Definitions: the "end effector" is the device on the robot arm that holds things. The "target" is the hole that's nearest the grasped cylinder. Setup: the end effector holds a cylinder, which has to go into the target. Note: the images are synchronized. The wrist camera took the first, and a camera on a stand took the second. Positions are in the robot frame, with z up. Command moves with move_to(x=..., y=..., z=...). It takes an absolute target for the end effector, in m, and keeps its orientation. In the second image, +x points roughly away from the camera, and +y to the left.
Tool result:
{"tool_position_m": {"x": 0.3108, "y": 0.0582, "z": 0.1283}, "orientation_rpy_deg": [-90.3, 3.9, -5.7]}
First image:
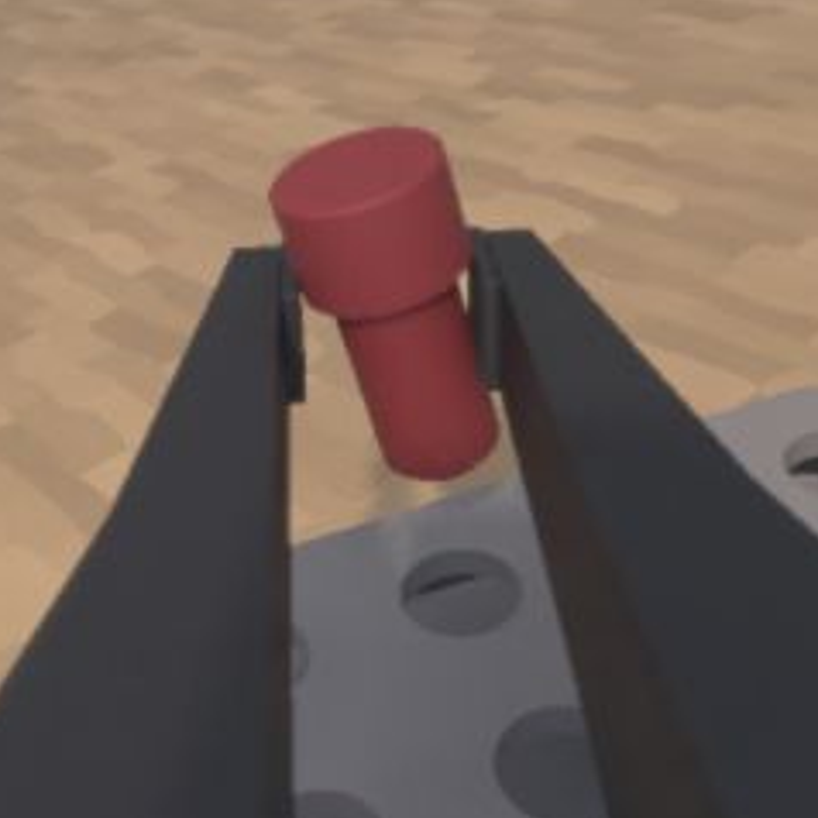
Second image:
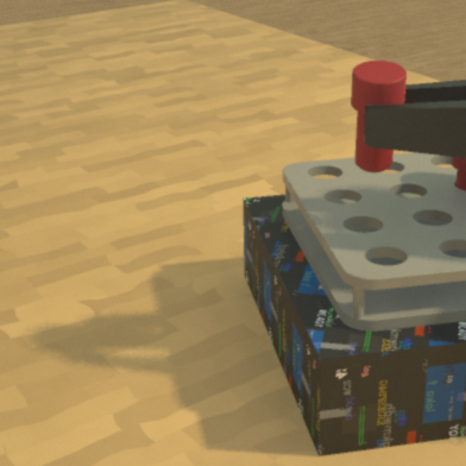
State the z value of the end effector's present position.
0.1283 m

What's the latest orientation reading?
[-90.3, 3.9, -5.7]
